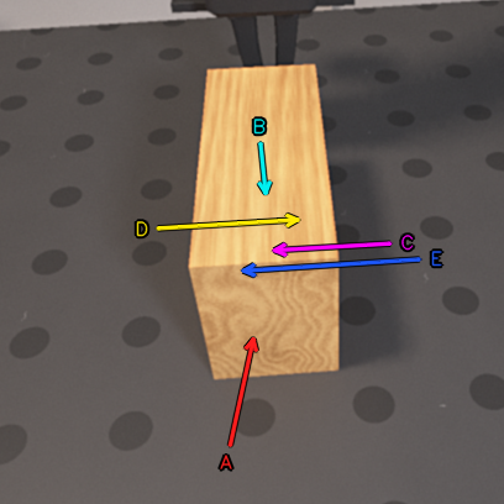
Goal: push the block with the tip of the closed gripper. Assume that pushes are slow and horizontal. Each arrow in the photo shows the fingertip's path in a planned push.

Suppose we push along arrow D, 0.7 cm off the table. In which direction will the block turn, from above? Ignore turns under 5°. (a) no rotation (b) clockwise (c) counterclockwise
b
